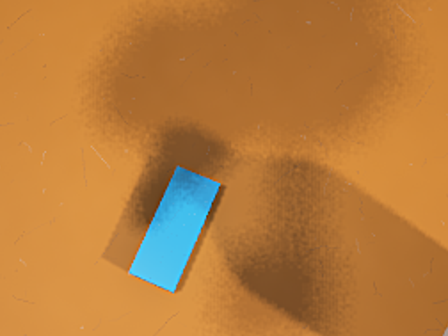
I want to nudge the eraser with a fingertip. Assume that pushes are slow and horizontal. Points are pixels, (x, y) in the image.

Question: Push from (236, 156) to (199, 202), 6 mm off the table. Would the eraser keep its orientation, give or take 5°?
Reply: Yes
